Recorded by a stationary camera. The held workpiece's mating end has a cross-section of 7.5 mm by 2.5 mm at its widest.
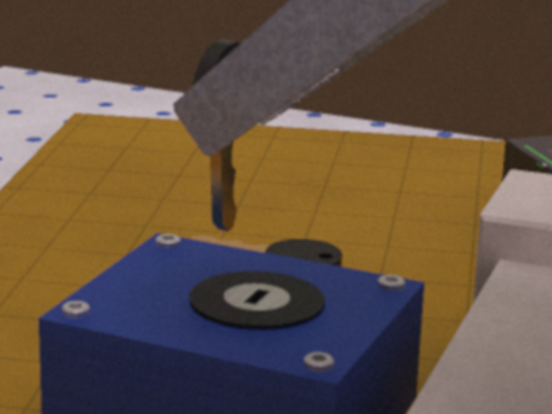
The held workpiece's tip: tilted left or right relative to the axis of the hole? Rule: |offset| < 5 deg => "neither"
neither
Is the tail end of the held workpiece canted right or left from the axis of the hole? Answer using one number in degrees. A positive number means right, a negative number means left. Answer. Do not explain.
-2
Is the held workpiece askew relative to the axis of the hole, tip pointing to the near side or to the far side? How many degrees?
Far side, 7 deg
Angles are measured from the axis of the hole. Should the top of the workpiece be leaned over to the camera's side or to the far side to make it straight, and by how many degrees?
To the far side, 7 degrees.
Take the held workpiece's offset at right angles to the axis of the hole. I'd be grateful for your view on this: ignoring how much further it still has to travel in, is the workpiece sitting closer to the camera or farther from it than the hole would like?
farther
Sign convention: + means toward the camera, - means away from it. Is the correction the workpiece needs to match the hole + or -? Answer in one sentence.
The correction is +.
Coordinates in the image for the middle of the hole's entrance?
[256, 296]
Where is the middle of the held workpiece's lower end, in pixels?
[225, 228]
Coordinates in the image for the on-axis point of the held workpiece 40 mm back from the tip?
[221, 52]
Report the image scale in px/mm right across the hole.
4.9
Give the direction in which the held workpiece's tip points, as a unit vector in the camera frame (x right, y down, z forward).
[0.06, 0.88, 0.47]
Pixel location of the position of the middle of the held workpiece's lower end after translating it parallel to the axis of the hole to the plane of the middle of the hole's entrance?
[224, 268]
